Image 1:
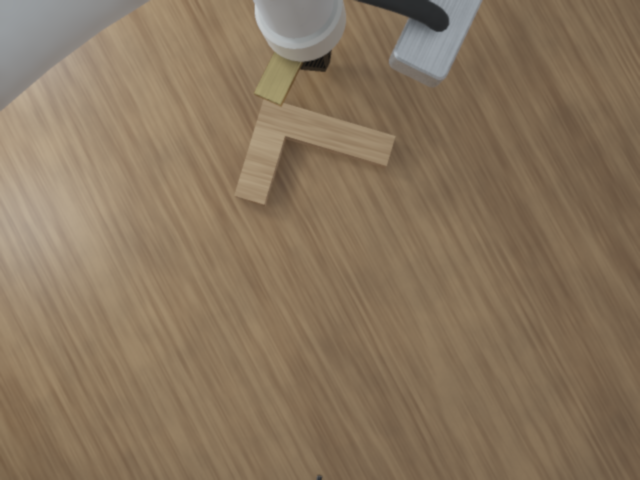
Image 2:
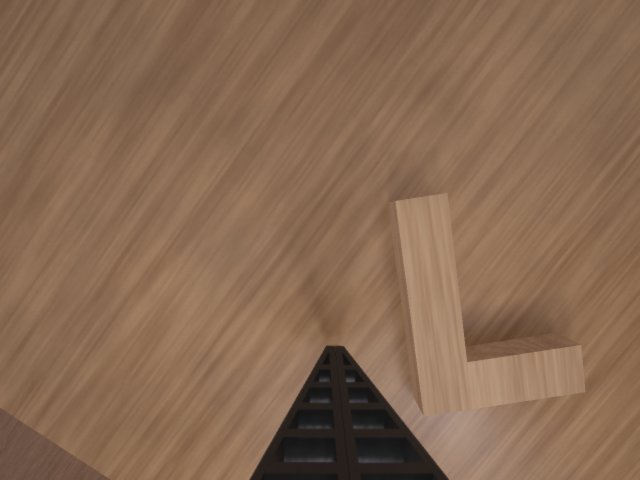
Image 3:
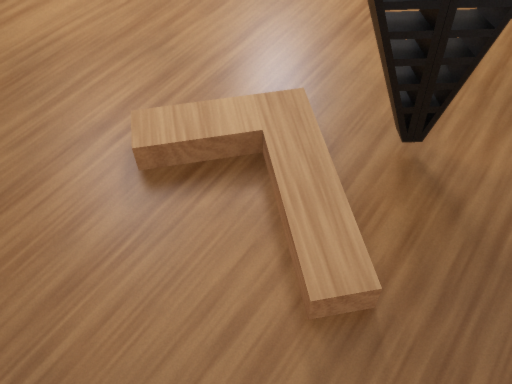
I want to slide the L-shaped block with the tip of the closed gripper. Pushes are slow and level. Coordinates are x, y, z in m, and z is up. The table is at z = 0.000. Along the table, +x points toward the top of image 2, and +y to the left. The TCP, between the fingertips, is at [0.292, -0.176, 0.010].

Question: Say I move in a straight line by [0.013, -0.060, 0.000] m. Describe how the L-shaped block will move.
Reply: It slides along with almost no turn.

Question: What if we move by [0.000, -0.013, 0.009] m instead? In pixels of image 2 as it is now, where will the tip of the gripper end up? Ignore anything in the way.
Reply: [359, 363]

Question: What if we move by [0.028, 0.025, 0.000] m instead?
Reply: [289, 306]
